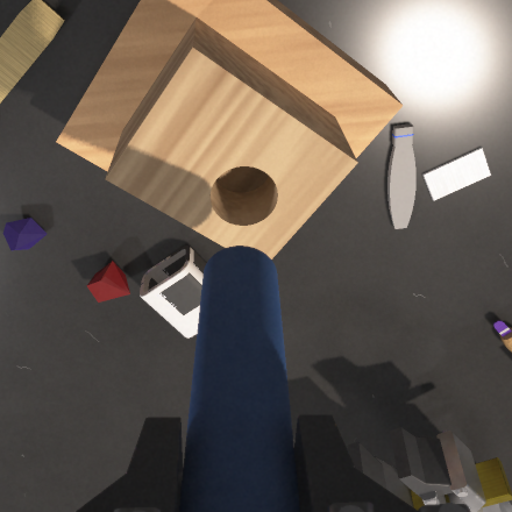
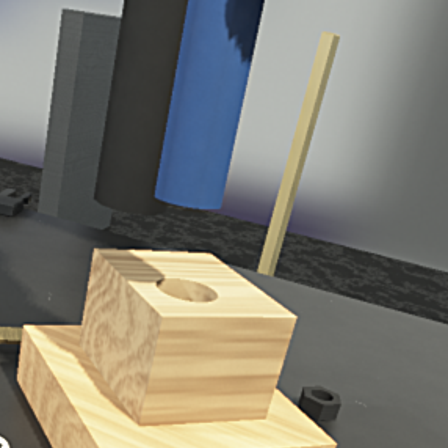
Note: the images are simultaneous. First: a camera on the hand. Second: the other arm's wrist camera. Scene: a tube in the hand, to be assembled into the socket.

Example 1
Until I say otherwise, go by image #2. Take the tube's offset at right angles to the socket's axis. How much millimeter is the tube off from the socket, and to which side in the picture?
5.9 mm to the left

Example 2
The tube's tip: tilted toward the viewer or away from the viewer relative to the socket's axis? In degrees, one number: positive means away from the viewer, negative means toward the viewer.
-3

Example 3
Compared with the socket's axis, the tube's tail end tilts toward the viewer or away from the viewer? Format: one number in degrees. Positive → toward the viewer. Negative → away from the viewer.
-3

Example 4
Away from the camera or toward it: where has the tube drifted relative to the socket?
Toward it
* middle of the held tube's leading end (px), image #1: (240, 277)
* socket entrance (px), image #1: (244, 196)
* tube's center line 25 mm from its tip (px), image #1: (240, 336)
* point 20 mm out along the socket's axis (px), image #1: (247, 230)
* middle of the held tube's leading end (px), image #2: (187, 201)
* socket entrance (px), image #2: (186, 289)
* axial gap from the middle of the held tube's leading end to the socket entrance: 30.6 mm
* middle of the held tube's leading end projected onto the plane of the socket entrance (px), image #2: (168, 293)
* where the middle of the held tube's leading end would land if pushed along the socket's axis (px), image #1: (236, 220)
